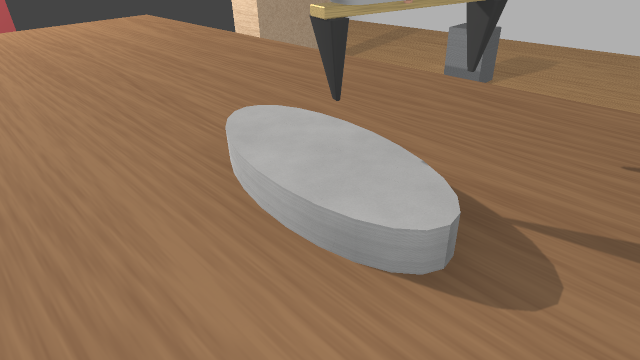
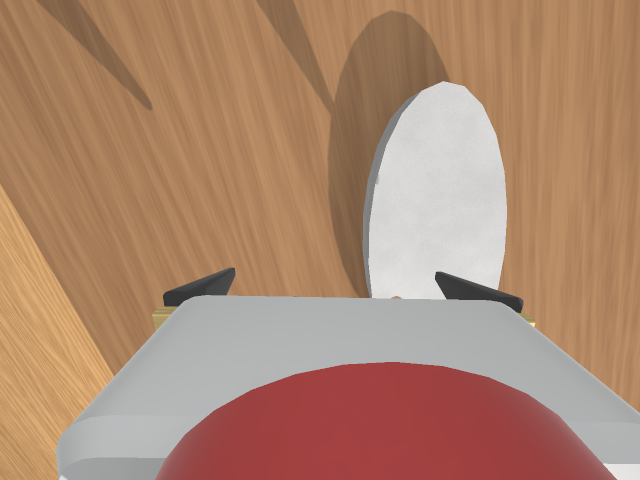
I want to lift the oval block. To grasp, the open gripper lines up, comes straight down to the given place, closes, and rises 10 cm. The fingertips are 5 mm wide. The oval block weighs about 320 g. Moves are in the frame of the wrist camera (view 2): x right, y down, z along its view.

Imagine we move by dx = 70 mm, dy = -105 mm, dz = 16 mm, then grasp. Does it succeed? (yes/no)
no

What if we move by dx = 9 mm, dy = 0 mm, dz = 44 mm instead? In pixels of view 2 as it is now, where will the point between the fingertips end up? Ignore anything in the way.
(344, 265)
